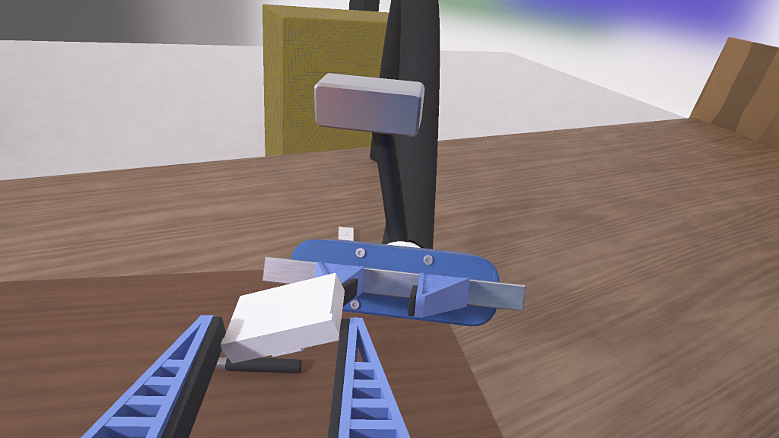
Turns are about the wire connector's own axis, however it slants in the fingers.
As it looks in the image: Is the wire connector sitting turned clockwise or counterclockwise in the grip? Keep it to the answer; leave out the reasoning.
counterclockwise

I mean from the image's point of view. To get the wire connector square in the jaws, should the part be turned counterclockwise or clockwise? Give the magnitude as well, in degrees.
clockwise, 19°
